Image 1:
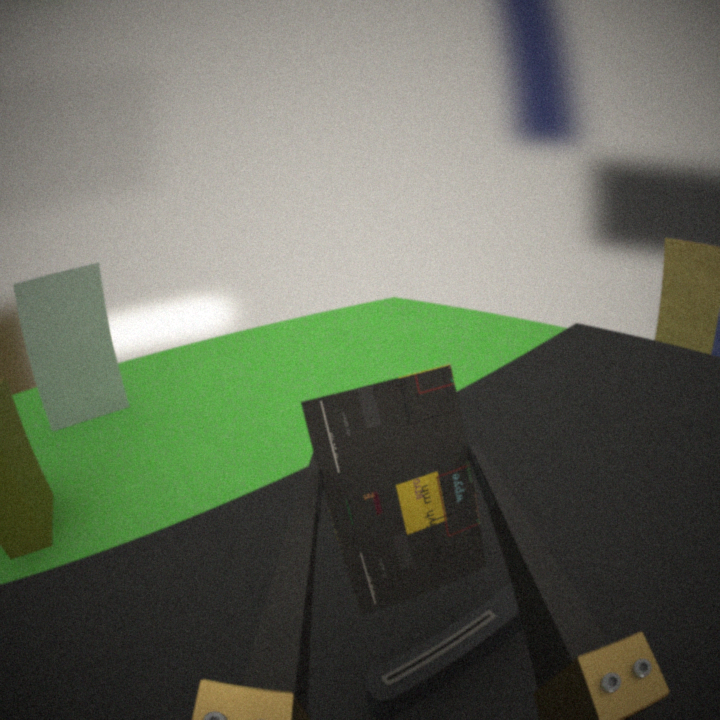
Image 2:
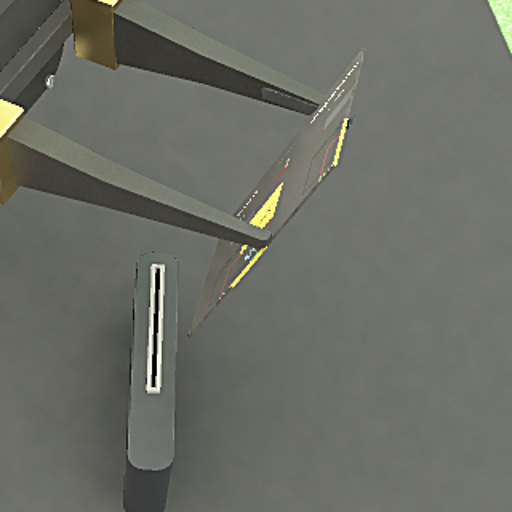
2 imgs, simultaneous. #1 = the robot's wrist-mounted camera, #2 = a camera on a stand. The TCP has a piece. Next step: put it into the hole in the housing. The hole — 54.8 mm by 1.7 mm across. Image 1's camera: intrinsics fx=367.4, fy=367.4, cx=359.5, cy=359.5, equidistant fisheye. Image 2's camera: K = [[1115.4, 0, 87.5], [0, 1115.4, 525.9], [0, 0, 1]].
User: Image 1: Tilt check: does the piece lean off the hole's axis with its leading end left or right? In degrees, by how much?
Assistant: 16 deg right
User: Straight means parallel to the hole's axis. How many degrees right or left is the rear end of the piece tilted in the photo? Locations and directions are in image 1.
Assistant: 16° left.
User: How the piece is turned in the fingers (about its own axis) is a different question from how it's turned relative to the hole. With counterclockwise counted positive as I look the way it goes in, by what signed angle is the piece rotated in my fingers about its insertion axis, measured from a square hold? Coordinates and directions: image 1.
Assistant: 12°
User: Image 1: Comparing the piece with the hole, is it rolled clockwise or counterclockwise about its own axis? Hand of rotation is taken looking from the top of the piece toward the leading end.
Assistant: clockwise
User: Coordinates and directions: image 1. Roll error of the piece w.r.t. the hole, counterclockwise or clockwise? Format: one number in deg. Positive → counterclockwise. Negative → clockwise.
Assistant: -14
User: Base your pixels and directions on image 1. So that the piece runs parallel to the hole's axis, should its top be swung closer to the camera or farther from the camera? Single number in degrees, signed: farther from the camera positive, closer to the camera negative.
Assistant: -16
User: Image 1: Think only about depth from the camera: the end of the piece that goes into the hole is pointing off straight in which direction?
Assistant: Toward the camera
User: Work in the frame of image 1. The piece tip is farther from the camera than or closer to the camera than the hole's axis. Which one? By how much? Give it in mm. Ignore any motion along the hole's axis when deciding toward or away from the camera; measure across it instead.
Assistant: 11.1 mm farther
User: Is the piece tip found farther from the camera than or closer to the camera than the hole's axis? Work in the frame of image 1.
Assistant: farther
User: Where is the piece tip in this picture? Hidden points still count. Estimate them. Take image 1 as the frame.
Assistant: [426, 592]
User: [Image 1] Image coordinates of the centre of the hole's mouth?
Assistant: [442, 647]
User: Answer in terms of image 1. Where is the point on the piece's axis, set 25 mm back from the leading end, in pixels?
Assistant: [415, 541]
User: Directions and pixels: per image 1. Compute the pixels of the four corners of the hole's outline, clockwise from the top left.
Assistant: [387, 677], [487, 614], [490, 616], [390, 680]
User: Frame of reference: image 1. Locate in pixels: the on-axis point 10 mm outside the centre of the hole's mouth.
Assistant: [445, 637]
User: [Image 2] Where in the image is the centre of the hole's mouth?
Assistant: [155, 325]
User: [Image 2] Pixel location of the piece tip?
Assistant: [206, 281]
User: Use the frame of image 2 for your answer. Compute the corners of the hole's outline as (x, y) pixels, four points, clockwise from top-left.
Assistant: [155, 268], [160, 269], [156, 386], [151, 385]
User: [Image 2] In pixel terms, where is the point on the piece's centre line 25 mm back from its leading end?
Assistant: [242, 237]
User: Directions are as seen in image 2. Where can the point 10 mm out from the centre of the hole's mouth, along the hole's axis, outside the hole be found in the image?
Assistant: [157, 308]
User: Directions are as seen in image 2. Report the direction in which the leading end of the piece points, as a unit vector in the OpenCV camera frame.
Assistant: [-0.39, 0.40, 0.83]
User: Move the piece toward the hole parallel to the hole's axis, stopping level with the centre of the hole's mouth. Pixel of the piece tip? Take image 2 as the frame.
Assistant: [198, 328]
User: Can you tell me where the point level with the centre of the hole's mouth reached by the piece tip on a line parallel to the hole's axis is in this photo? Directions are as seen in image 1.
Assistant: [422, 623]
